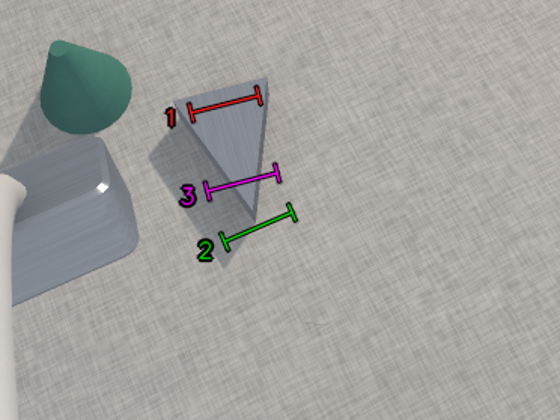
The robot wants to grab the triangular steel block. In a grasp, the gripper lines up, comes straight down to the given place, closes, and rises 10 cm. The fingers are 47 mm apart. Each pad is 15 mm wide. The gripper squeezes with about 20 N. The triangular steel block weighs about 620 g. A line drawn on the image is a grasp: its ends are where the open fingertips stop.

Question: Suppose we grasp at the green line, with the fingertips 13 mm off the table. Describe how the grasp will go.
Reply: It slips out of the fingers as they lift.
